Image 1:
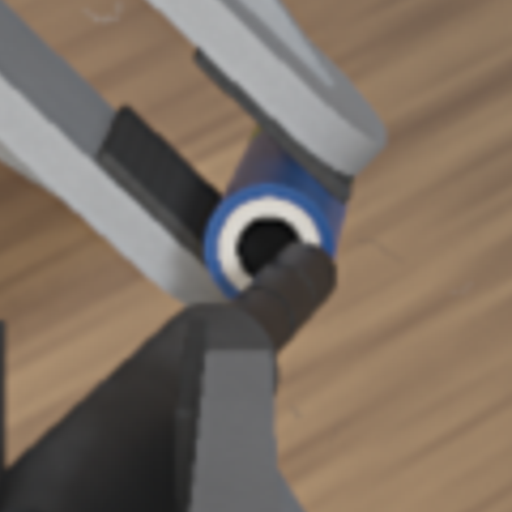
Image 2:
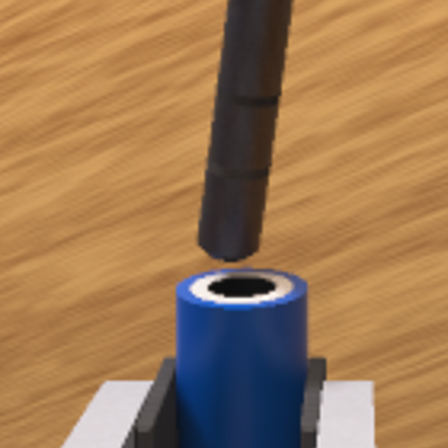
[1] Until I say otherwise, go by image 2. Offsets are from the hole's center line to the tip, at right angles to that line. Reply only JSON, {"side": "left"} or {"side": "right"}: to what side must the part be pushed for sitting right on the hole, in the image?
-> {"side": "right"}

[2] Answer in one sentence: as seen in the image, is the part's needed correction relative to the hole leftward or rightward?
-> Its needed correction is rightward.

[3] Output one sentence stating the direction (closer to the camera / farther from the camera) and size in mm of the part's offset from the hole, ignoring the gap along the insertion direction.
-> The part is 4.1 mm farther from the camera.

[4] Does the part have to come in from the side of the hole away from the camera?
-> Yes

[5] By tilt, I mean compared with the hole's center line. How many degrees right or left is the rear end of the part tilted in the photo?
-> 7° right.

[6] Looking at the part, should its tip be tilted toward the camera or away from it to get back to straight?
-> toward

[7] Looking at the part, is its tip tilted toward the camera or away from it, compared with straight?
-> away

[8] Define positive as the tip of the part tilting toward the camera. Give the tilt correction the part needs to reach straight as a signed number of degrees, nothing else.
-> 8
